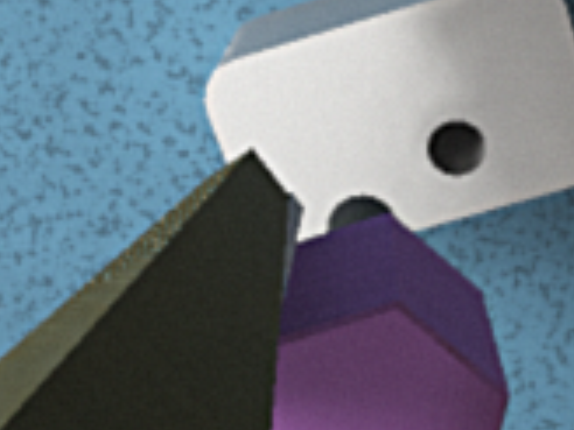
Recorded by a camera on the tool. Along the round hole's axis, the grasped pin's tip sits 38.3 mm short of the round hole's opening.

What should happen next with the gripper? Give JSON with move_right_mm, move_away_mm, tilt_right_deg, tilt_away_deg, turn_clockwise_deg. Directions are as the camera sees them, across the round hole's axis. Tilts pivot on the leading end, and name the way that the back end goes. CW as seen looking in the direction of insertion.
{"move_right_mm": 12.4, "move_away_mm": 3.8, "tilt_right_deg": -3, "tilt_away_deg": 6, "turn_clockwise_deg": 0}
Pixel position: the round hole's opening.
[456, 148]
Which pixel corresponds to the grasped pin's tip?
[362, 229]
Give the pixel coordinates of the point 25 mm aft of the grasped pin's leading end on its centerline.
[364, 306]
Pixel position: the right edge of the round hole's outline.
[486, 149]
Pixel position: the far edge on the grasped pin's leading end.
[361, 262]
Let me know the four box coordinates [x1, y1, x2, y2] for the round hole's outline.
[426, 120, 486, 175]
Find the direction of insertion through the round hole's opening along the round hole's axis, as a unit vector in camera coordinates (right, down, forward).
[0.05, -0.30, 0.95]
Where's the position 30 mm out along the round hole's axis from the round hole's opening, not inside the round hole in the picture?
[461, 232]
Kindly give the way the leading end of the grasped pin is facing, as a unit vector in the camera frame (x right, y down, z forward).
[-0.01, -0.19, 0.98]
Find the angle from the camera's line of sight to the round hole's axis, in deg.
21
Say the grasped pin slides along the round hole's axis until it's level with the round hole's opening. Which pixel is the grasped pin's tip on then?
[374, 122]
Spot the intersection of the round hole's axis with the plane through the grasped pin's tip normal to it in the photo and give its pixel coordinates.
[463, 260]
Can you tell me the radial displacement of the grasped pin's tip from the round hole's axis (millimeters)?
13.0
